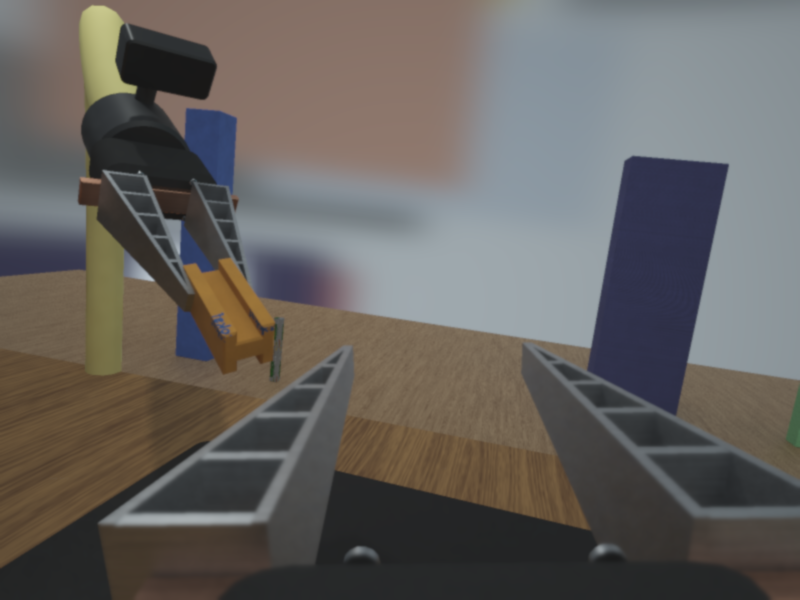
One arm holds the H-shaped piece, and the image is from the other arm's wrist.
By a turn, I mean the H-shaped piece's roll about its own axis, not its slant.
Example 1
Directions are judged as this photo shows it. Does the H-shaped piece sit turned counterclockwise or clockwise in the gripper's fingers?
Counterclockwise
